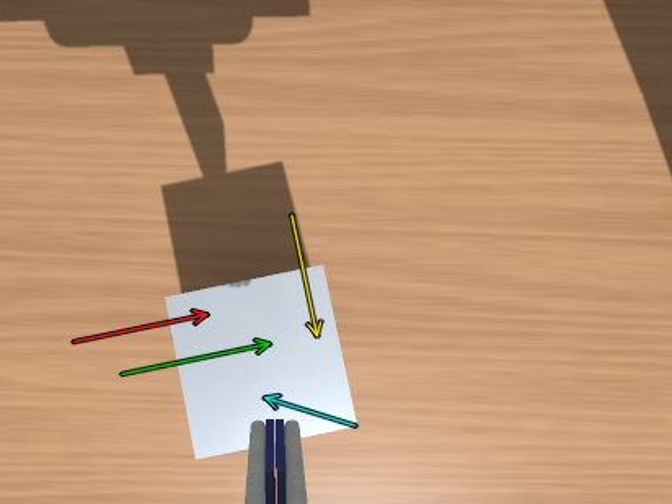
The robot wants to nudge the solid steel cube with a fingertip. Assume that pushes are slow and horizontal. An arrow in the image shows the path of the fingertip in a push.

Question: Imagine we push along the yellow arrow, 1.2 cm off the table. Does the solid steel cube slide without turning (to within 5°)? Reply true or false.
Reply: false

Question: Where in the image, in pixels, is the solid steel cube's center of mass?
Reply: (261, 351)

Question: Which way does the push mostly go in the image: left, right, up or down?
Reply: down
